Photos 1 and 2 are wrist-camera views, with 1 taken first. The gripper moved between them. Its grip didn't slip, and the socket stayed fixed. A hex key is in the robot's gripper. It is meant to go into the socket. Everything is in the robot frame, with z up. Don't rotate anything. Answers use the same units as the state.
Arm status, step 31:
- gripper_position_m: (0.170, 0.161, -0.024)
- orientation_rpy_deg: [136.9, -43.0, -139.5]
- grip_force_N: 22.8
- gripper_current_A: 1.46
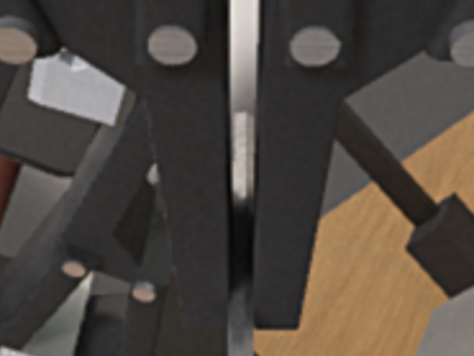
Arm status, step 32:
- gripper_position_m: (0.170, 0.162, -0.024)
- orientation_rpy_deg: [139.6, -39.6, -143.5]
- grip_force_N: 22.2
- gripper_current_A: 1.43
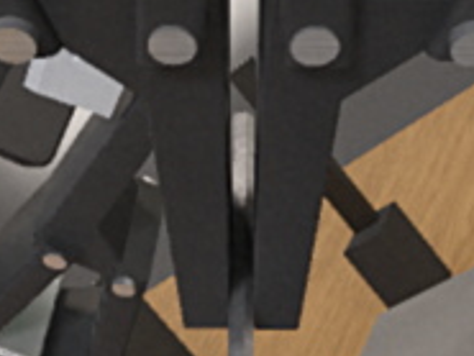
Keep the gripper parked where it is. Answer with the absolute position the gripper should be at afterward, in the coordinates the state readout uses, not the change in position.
(0.170, 0.162, -0.024)
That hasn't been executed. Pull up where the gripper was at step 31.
(0.170, 0.161, -0.024)
